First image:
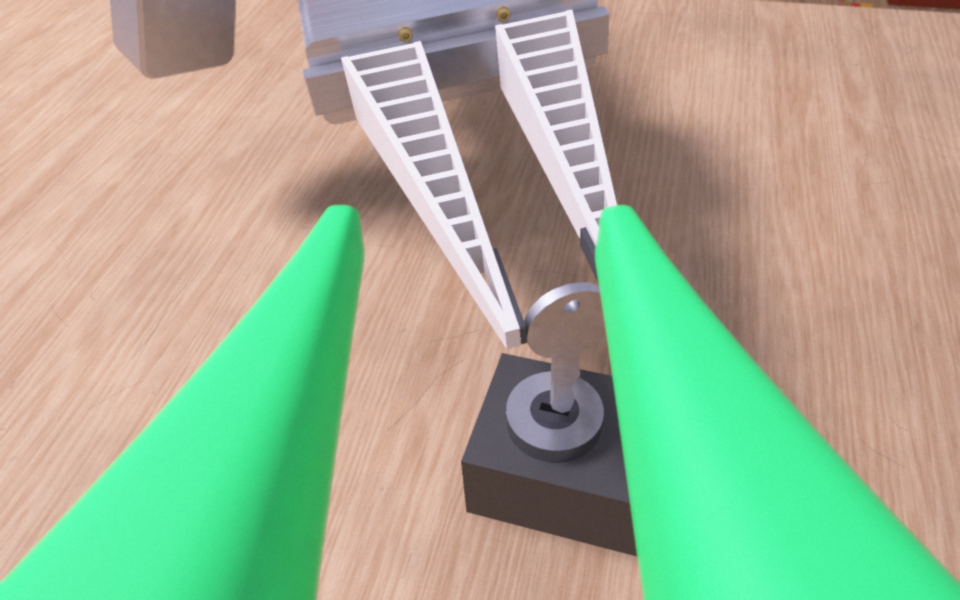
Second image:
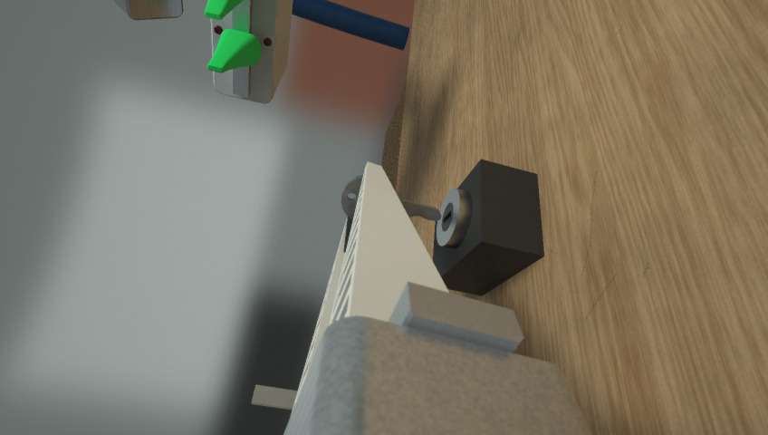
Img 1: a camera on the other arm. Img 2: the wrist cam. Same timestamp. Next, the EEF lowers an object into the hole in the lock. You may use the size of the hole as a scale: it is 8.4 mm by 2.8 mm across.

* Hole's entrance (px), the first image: (554, 409)
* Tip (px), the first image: (564, 408)
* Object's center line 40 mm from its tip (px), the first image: (569, 307)
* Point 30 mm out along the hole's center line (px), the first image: (557, 337)
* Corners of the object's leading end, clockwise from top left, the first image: (559, 407), (567, 404), (569, 410), (561, 412)
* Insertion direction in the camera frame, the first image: [0.04, 0.70, 0.71]
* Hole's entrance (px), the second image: (447, 217)
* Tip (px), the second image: (440, 217)
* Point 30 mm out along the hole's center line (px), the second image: (383, 201)
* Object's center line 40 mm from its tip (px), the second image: (355, 196)
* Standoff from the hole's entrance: 2.3 mm
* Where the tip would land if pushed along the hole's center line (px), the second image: (445, 218)
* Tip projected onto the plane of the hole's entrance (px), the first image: (564, 413)

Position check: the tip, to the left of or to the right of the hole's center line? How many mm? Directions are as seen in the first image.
Right, 2.7 mm

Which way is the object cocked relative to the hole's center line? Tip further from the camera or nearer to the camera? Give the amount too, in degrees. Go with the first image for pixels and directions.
0°

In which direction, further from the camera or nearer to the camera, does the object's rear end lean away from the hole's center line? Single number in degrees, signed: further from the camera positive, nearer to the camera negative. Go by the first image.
0

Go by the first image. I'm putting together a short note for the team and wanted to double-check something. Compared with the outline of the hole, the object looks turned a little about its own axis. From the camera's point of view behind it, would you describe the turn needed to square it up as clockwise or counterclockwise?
Clockwise

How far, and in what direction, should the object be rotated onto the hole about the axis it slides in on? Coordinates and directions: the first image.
35 degrees clockwise

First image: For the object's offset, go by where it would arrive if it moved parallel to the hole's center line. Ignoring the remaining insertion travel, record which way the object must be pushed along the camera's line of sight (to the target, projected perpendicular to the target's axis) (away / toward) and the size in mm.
Away, 1.4 mm

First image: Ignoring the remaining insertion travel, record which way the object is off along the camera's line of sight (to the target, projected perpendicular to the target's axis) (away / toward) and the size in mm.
Toward, 1.4 mm
